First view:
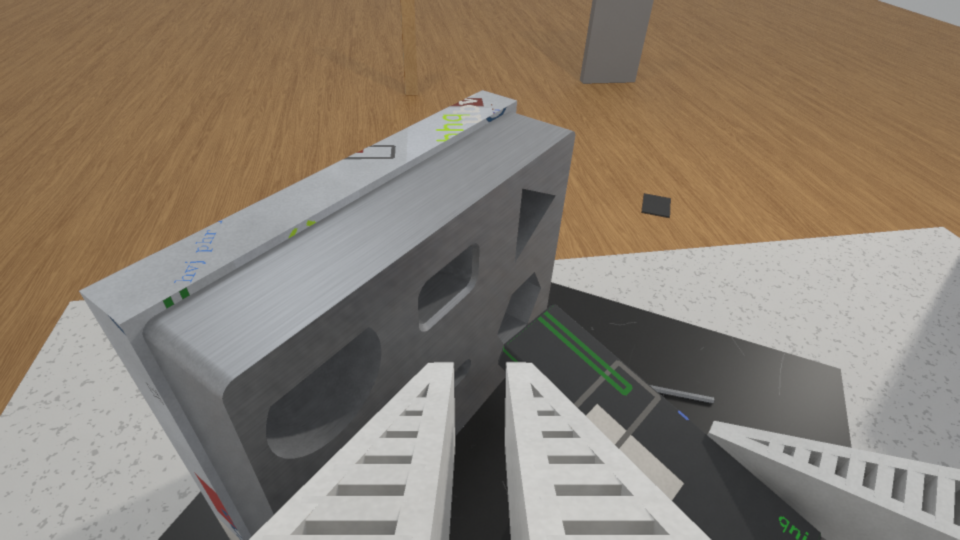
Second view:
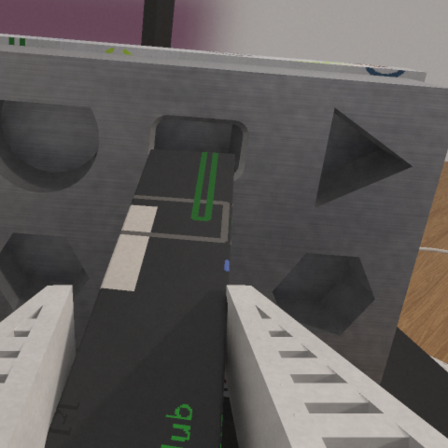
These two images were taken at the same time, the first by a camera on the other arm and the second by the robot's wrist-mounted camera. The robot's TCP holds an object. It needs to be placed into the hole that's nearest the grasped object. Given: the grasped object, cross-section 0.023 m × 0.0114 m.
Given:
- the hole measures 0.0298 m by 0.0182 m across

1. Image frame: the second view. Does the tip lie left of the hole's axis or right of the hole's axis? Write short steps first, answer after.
Tip at (191, 168), hole at (198, 149)
Gap along the axis ≈ 31.9 mm
Pushed straight in, it lands at (184, 141)
Its miss has a component of 13.7 px left
Scale that way ≈ 2.96 px/mm
Offset = 13.7 / 2.96 = 4.6 mm
So: left
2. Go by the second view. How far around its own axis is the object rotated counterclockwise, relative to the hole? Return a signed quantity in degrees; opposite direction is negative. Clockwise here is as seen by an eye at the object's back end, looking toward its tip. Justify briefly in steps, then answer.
Across its tip, its midline runs from (153, 165) to (231, 170)
Matched to the hole, that would run from (153, 163) to (230, 173)
So it's rolled about 5° counterclockwise
So: +5
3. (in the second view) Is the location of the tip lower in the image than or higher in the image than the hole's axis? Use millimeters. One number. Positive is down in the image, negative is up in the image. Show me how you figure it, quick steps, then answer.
Tip at (191, 168), hole at (198, 149)
Gap along the axis ≈ 31.9 mm
Pushed straight in, it lands at (184, 141)
Its miss has a component of 7.7 px up in the image
Scale that way ≈ 2.89 px/mm
Offset = 7.7 / 2.89 = 2.7 mm
So: -2.7
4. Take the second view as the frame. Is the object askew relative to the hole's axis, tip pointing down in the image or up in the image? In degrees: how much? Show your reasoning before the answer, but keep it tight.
Tip at (191, 168)
50 mm back along its center line: (167, 290)
If it were straight, that would be at (212, 245)
The difference has a component of 50.4 px down in the image
At about 4.74 px/mm, that's 50.4 / 4.74 = 10.6 mm
Its back end leans asin(10.6 / 50) = 12° that way, so its tip points up in the image
So: up, 12 degrees
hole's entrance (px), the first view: (450, 286)
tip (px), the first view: (525, 332)
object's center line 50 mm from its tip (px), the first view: (661, 456)
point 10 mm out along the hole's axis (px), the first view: (474, 298)
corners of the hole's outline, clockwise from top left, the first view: (421, 289), (477, 243), (475, 283), (422, 331)
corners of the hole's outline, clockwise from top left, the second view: (156, 119), (245, 126), (237, 178), (152, 171)
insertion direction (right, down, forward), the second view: [0.00, -0.33, 0.94]
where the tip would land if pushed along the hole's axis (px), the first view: (441, 289)
